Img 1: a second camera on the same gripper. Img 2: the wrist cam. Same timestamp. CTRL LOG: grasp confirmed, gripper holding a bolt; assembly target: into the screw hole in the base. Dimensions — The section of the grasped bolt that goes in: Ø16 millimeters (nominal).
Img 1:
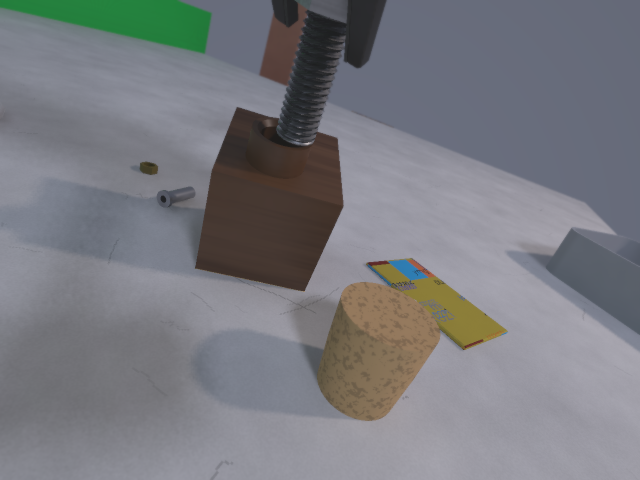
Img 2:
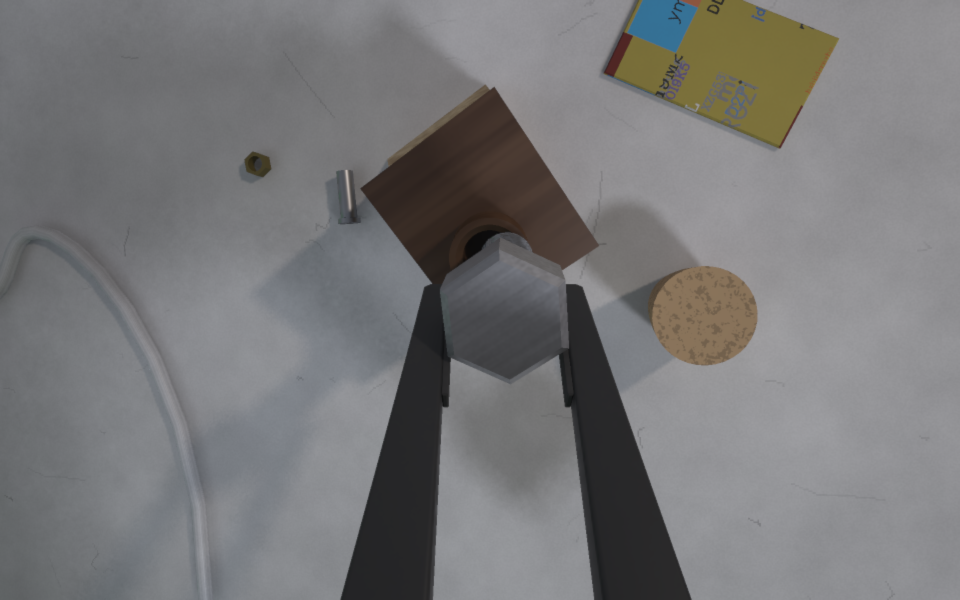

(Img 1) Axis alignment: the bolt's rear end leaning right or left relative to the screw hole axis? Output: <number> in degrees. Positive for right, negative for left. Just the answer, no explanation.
-1.3

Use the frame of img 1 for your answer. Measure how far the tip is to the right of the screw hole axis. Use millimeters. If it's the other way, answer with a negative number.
4.8

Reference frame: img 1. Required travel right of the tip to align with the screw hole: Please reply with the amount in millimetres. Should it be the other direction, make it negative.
-4.8

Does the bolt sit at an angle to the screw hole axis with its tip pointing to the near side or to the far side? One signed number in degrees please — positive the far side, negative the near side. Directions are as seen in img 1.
-1.0

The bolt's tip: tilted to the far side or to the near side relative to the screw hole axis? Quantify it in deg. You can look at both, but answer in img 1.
1.0 degrees to the near side

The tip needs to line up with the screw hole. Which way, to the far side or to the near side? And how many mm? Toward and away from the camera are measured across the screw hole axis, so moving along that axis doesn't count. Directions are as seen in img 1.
2.1 mm to the far side

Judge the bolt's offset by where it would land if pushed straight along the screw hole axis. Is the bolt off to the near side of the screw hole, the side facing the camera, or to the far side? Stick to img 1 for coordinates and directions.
near
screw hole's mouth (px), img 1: (283, 133)
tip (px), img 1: (295, 136)
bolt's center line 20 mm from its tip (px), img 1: (309, 86)
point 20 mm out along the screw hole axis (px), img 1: (297, 84)
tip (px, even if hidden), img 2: (507, 257)
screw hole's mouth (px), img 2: (489, 258)
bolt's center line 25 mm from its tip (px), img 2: (506, 278)
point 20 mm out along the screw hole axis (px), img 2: (489, 275)
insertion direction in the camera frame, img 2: [0.03, -0.29, 0.96]
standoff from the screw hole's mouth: 1.4 mm
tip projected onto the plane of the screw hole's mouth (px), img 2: (507, 256)
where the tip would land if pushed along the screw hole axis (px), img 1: (294, 139)

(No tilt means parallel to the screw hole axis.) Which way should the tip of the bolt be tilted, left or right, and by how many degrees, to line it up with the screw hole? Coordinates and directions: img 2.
Left, 1.6 degrees

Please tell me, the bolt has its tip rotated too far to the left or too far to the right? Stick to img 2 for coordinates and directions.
Too far to the right.
